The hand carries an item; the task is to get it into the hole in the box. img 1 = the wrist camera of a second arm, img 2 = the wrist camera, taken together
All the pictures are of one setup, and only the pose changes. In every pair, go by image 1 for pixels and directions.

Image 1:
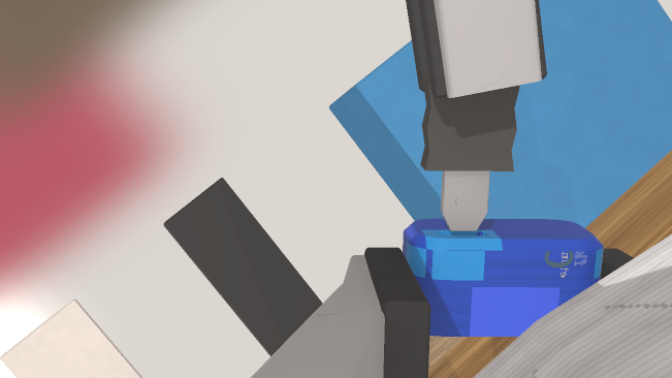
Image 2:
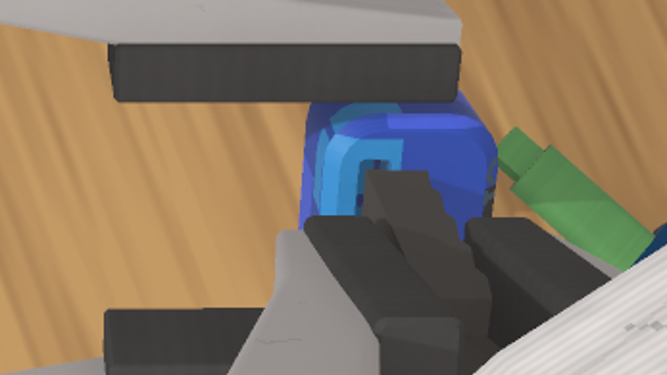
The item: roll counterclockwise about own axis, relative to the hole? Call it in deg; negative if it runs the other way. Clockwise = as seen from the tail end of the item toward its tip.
0
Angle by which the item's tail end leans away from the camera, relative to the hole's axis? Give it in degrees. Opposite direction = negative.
0
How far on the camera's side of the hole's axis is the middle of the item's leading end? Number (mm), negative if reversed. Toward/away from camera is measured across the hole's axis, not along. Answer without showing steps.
0.0
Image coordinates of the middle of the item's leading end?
x=462, y=229
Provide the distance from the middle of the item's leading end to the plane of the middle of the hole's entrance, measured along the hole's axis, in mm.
0.6 mm

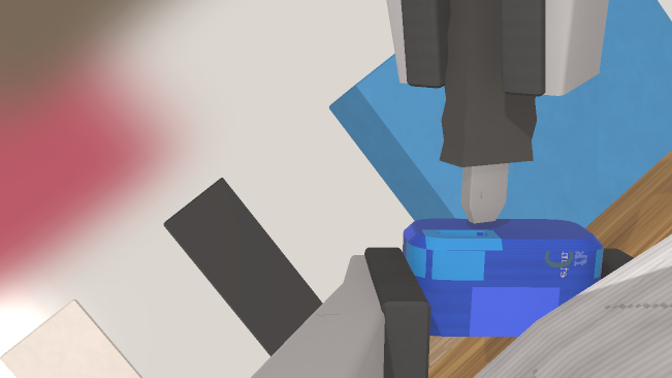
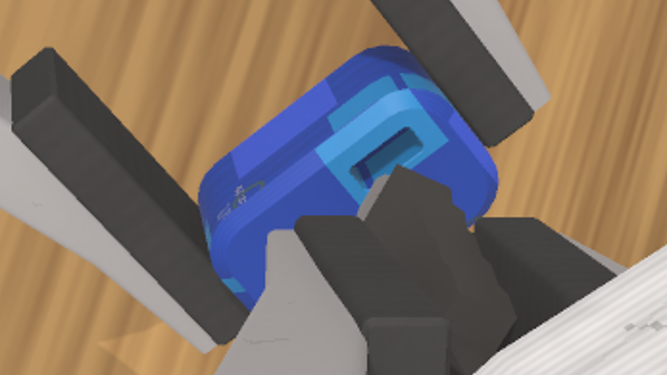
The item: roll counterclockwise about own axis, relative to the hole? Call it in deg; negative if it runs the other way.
+25
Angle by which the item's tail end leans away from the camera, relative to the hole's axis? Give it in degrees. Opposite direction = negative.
-3
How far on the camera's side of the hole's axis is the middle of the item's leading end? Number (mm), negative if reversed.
-2.5
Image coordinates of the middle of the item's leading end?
x=482, y=221
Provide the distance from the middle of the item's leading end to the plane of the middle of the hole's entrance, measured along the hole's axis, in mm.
1.7 mm

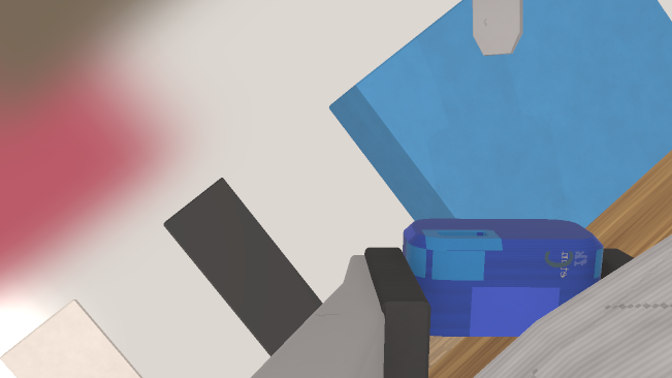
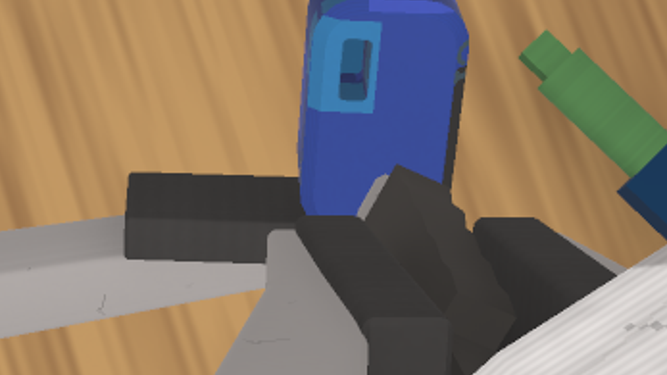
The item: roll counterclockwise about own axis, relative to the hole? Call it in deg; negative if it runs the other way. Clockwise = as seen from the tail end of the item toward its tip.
-24
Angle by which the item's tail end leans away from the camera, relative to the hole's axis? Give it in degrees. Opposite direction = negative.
+5
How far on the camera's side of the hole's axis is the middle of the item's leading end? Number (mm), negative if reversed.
-1.5
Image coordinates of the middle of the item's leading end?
x=497, y=54
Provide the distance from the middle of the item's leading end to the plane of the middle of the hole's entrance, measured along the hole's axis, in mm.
28.4 mm

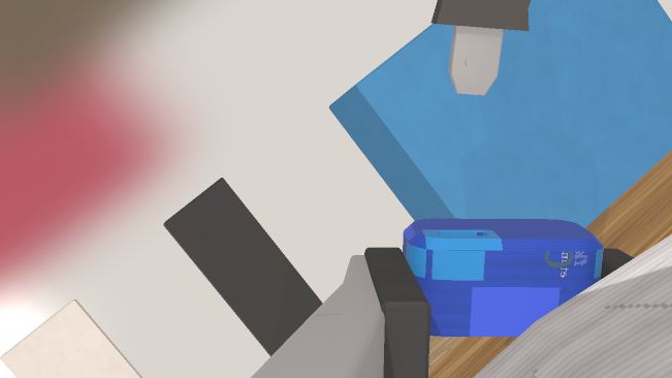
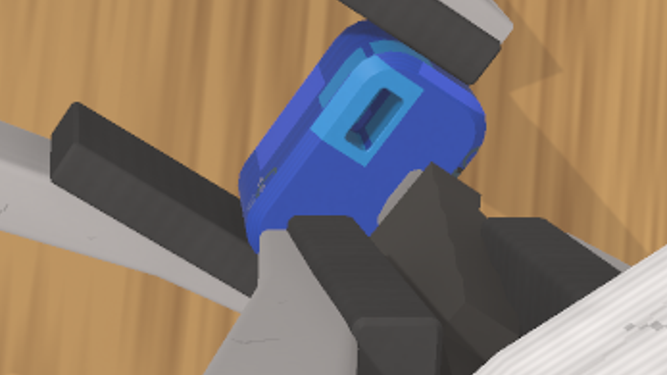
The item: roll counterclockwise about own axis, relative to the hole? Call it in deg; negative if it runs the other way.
0
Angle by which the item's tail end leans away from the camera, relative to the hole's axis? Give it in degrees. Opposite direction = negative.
-2
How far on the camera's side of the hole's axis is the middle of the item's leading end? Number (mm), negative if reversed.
0.0
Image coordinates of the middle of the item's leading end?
x=470, y=93
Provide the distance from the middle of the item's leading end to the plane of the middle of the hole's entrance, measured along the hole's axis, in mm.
22.4 mm

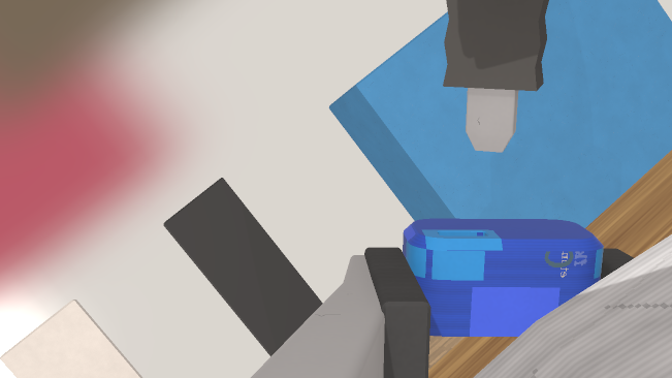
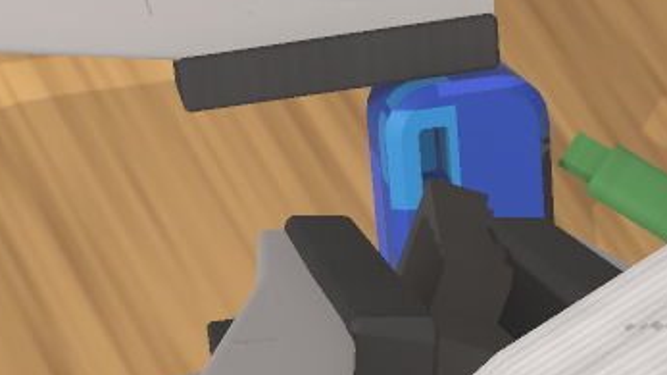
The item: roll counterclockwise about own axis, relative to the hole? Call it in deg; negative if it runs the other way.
-23
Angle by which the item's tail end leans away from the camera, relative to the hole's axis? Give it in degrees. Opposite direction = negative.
-8
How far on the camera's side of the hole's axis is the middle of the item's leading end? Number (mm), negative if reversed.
+2.9
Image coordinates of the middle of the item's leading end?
x=489, y=150
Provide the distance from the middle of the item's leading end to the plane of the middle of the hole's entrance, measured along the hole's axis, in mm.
14.1 mm

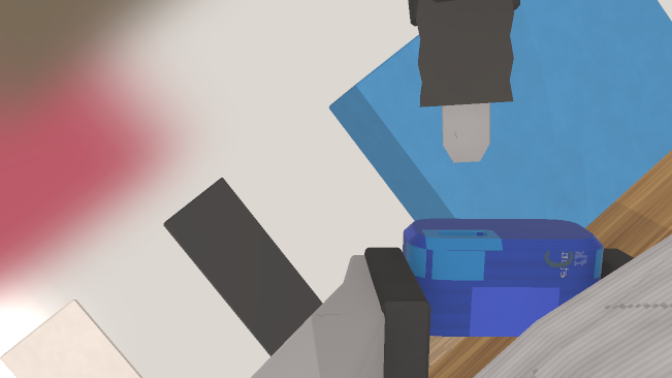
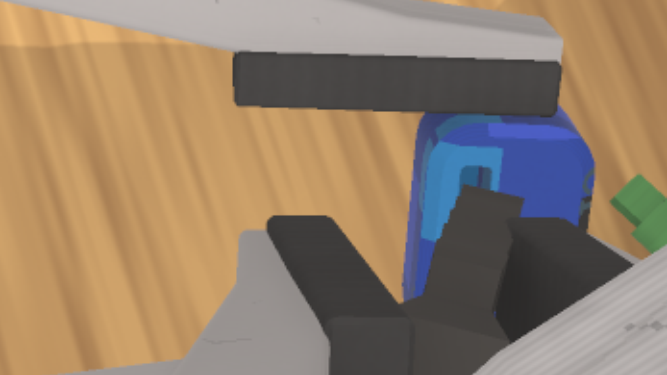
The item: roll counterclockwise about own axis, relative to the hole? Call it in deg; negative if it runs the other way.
-8
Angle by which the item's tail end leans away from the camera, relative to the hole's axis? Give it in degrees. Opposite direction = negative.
-13
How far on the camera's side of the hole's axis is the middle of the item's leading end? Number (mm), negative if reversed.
+0.2
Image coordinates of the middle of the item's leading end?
x=466, y=160
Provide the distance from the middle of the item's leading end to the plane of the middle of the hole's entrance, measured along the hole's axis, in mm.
12.0 mm
